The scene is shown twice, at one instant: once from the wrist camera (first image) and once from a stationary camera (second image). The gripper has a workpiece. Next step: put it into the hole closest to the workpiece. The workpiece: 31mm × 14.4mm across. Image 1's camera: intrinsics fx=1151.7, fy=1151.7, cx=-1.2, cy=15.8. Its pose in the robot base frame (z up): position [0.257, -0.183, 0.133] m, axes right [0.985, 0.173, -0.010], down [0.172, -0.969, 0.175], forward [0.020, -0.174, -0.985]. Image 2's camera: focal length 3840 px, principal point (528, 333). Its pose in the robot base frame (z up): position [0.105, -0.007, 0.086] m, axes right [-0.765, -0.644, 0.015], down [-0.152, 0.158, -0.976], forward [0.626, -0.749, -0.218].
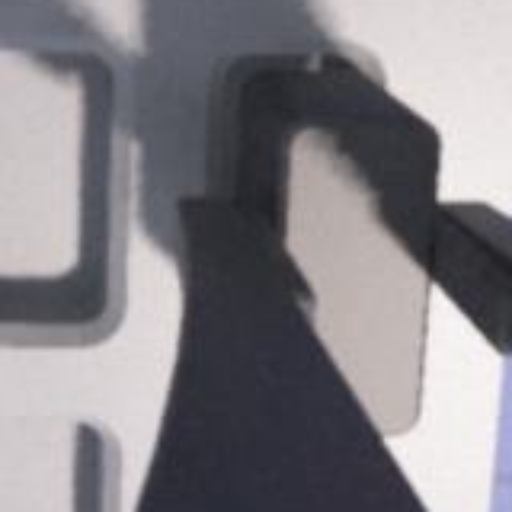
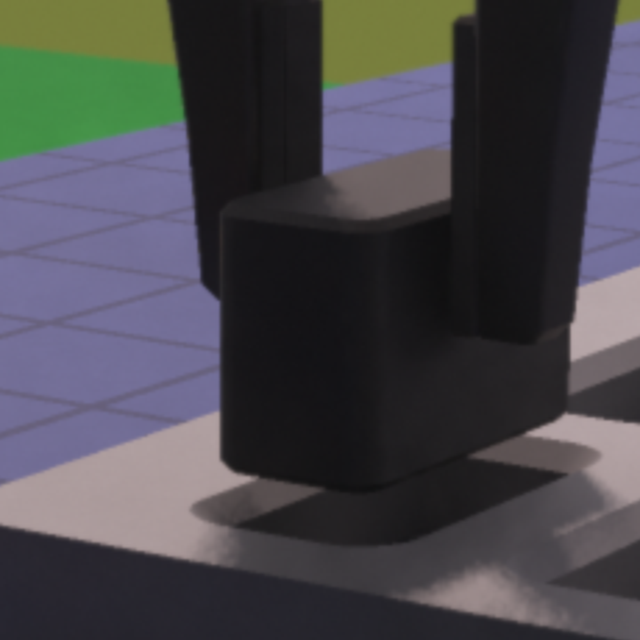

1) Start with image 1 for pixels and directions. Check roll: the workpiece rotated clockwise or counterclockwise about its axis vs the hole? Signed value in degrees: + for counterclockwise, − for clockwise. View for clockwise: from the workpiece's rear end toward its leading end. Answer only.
0
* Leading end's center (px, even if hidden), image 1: (300, 208)
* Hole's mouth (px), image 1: (291, 199)
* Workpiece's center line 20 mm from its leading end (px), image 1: (354, 283)
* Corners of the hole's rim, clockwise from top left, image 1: (227, 57), (370, 58), (352, 335), (215, 333)
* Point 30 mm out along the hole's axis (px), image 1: (376, 316)
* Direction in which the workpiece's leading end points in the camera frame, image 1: [0.01, -0.18, 0.98]
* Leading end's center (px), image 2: (399, 443)
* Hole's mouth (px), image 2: (402, 481)
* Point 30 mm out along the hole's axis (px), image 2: (405, 95)
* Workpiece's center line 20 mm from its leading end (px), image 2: (402, 186)
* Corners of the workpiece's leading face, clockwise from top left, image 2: (220, 471), (430, 395), (567, 416), (365, 496)
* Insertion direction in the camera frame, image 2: [-0.01, 0.98, 0.22]
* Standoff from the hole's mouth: 3 mm
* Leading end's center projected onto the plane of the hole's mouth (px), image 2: (399, 481)
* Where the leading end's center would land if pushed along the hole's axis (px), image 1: (293, 198)

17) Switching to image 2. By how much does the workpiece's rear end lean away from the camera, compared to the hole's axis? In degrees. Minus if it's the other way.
0

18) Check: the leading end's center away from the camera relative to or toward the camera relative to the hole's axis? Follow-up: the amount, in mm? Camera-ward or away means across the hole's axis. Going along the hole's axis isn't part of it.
0 mm
